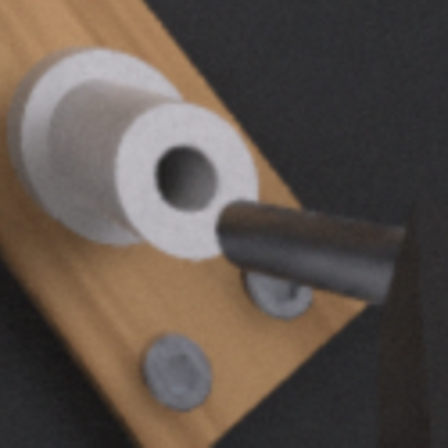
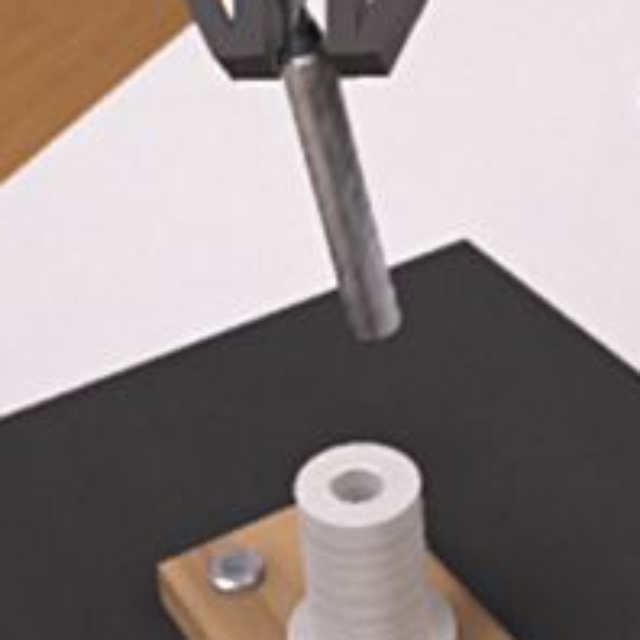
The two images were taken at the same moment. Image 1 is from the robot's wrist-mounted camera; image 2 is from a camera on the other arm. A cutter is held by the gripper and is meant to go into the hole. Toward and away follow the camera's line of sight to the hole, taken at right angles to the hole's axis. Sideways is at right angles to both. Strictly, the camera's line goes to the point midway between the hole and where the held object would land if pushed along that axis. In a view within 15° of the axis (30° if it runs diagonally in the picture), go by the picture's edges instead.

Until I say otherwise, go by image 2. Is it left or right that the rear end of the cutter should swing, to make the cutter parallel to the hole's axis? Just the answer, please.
right

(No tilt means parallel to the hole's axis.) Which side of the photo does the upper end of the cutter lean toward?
The left.

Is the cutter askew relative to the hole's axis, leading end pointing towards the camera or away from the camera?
away

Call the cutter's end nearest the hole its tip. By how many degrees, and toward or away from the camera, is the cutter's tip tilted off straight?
4 degrees, away from the camera.

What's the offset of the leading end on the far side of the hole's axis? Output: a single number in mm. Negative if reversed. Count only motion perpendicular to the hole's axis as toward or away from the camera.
0.3
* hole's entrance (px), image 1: (186, 180)
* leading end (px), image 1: (242, 234)
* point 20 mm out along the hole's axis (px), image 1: (326, 242)
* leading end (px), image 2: (375, 326)
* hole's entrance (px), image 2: (357, 484)
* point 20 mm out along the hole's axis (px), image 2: (336, 267)
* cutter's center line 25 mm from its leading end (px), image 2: (302, 44)
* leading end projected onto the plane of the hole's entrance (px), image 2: (388, 478)
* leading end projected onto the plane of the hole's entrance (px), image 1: (153, 190)
